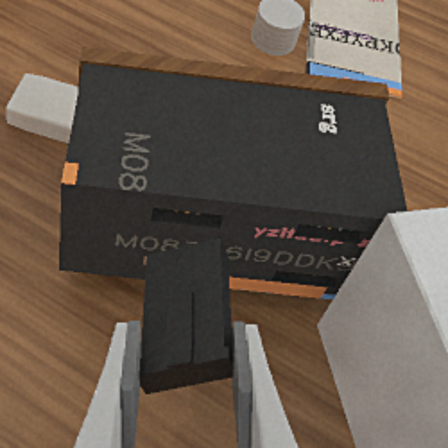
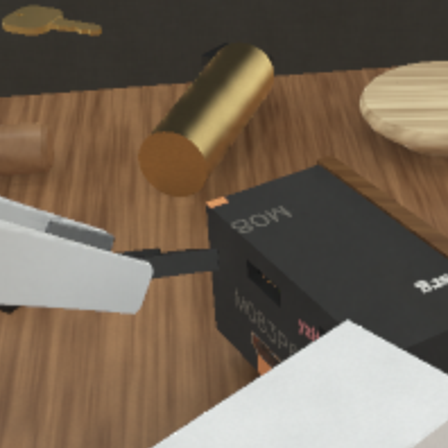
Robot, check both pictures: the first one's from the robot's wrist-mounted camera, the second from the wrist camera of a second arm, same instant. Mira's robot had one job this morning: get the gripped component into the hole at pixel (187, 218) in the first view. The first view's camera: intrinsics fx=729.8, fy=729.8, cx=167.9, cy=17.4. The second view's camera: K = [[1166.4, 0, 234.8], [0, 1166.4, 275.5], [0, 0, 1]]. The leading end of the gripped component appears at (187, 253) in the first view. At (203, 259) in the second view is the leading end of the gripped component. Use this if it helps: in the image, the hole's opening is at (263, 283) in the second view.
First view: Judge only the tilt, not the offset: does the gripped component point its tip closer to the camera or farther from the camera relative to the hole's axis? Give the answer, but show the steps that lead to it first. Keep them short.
If it were straight, the gripped component would be seen about 62° from end-on
It's seen about 49° from end-on
Its back end leans 62 - 49 = 13° closer to the camera, so its tip points farther from the camera
Final answer: farther
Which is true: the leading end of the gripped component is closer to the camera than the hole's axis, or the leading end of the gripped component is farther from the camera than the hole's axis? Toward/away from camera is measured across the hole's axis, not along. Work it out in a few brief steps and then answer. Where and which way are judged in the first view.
The first view: tip at (187, 253), hole at (187, 218)
The second view: tip at (203, 259), hole at (263, 283)
Let g be the gap along the axis, d the offset away from the first view's camera, and s the offset to the right in the first view
s ≈ 0.4 mm
In the first view it looks 6.9 mm out along the axis: 0.86 g + 0.51 d = 6.9
In the second view it looks -10.4 mm across the axis (down is positive): 0.85 d + 0.53 s = -10.4
Solving: g = 15.4 mm, d = -12.5 mm
Final answer: closer
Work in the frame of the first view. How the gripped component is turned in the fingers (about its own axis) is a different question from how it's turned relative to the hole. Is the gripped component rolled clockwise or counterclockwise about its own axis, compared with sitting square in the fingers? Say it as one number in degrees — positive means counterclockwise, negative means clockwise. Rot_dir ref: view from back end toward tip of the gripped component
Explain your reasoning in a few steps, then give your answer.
Across its tip, its midline runs from (151, 262) to (223, 244)
Square in the fingers, that would run from (149, 253) to (225, 254)
So it's rolled about 20° counterclockwise
Final answer: 20
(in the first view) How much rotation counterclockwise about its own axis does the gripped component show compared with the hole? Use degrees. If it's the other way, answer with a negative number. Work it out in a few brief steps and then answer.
Across its tip, its midline runs from (151, 262) to (223, 244)
Matched to the hole, that would run from (149, 249) to (225, 257)
So it's rolled about 28° counterclockwise
Final answer: 28
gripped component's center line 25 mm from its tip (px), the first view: (186, 368)
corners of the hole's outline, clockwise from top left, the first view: (153, 207), (224, 215), (219, 228), (150, 220)
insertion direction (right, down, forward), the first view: [0.05, -0.70, 0.72]
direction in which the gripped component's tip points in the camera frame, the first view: [0.03, -0.51, 0.86]
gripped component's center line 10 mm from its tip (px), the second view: (165, 264)
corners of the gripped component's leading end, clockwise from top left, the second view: (187, 249), (218, 248), (220, 269), (189, 269)
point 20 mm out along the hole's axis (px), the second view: (192, 310)
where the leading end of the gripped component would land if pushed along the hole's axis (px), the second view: (258, 239)
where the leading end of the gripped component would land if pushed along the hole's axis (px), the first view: (189, 188)
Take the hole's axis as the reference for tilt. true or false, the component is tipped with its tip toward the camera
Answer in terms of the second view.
false
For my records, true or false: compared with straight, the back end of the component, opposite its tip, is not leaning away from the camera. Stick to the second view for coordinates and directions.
True
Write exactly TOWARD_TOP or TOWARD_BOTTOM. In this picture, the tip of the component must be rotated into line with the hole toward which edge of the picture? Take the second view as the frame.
TOWARD_TOP
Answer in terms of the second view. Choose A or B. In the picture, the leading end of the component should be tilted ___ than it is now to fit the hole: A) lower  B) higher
B
